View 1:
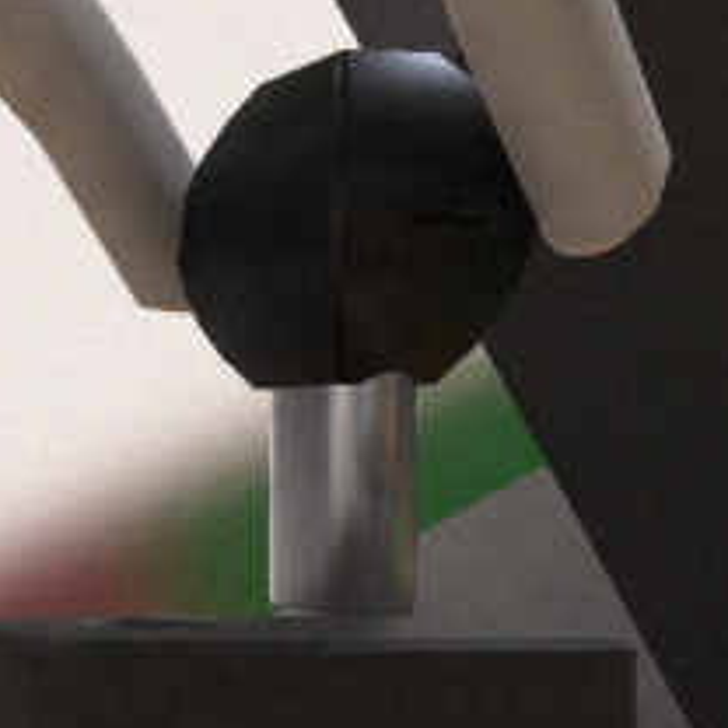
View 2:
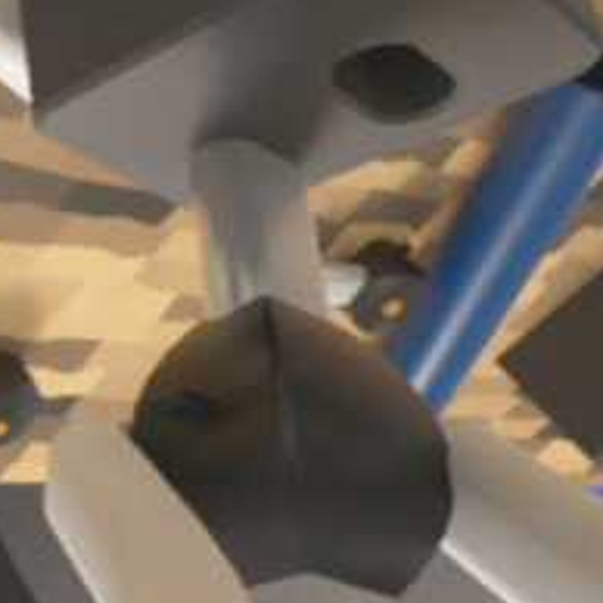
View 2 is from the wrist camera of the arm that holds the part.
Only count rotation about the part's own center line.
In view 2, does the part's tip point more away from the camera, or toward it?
away
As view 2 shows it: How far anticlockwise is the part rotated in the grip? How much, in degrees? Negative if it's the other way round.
-32
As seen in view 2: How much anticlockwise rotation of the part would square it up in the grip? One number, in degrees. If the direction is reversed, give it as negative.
32
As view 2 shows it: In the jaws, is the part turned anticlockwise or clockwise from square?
clockwise
